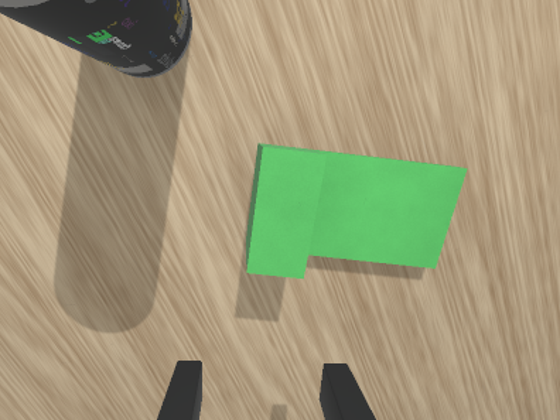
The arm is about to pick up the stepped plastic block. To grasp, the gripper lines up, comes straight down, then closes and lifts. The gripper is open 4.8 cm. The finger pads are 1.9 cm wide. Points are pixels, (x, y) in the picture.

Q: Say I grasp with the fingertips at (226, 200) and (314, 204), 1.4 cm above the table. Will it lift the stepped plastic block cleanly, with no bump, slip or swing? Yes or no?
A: Yes
